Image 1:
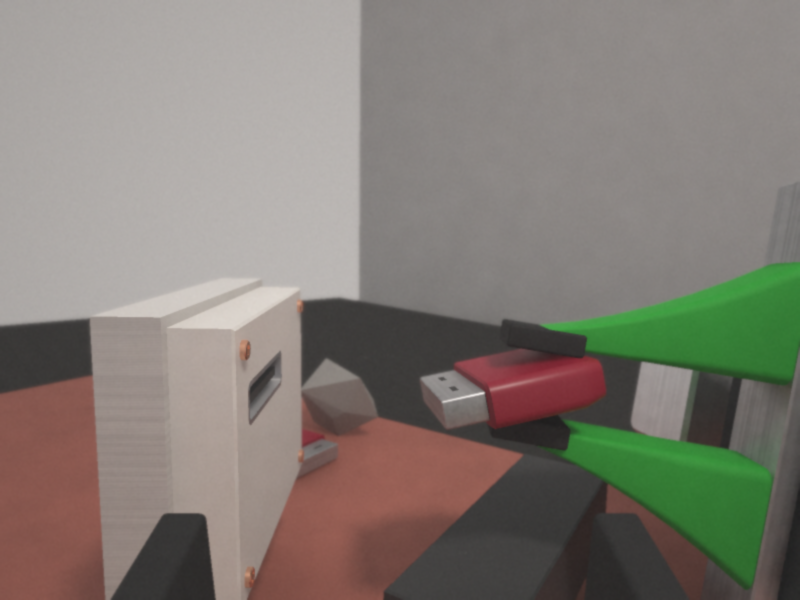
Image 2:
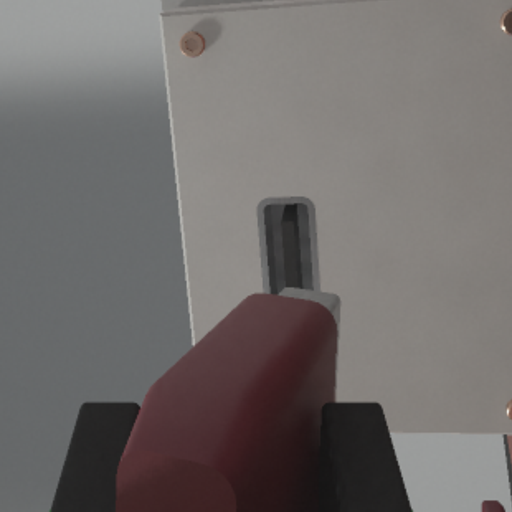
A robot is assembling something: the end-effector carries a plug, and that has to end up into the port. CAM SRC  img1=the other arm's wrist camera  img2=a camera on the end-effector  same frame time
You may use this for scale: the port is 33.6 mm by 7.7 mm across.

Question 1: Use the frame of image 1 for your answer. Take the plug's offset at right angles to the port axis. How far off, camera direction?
4 mm too far from the camera.

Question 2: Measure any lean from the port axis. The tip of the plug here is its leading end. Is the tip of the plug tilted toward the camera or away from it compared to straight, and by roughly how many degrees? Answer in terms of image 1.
Toward the camera, 4°

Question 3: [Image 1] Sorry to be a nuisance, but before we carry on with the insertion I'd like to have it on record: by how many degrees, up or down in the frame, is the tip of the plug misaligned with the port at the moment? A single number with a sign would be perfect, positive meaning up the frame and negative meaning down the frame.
-13°

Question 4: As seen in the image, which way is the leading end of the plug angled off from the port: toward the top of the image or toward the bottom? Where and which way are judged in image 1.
bottom

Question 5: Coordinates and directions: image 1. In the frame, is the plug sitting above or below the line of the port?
Below
